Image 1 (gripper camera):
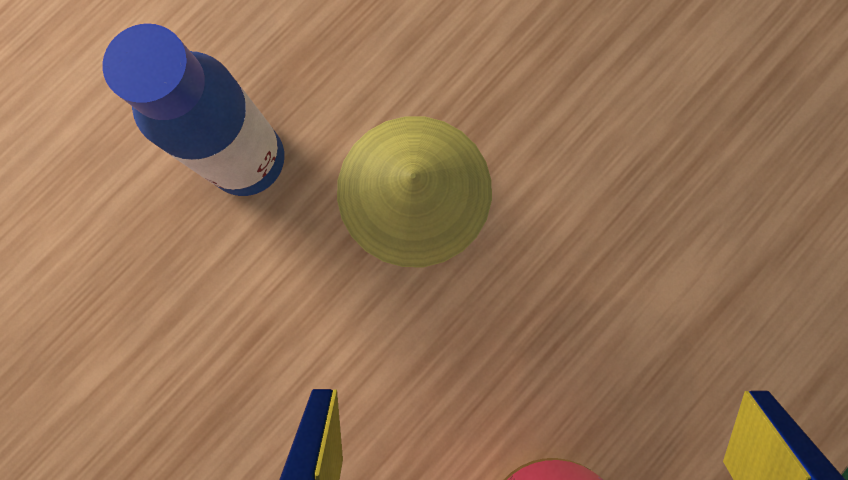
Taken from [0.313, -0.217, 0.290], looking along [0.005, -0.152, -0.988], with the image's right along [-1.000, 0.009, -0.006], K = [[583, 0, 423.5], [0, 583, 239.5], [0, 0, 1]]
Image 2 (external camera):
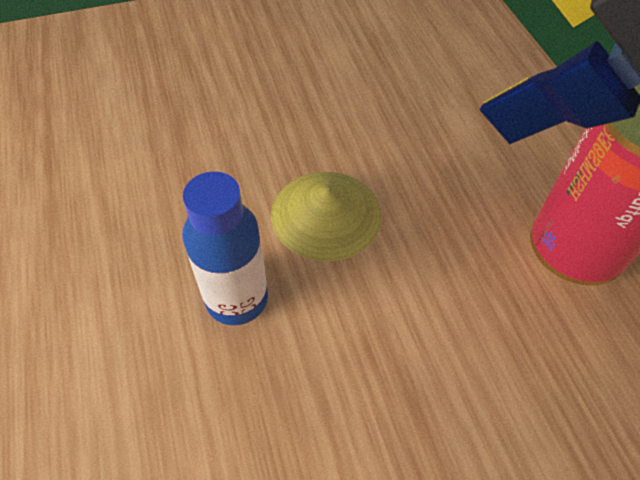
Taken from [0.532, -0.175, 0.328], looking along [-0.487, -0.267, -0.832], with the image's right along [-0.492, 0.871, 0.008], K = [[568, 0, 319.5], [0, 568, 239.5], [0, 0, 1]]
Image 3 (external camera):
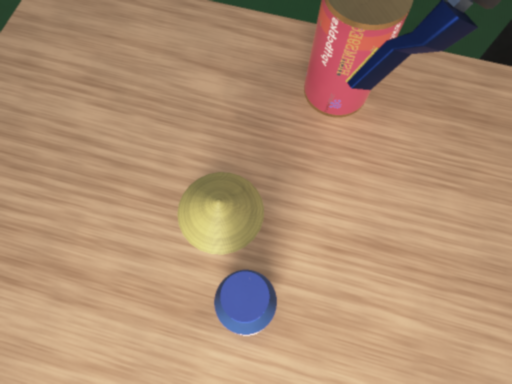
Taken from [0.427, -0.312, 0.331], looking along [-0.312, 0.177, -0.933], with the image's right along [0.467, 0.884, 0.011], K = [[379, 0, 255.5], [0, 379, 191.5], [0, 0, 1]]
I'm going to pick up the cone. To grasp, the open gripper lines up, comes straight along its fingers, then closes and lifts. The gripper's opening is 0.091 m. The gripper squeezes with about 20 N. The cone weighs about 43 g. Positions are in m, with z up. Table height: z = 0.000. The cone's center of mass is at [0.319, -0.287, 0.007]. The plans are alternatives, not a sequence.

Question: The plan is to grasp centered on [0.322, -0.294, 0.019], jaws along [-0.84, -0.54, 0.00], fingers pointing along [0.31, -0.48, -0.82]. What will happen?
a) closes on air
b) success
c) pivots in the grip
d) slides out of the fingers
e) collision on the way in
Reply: d

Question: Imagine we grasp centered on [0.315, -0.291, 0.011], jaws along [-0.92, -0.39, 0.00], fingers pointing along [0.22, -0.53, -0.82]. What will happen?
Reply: It slips out of the fingers as they lift.
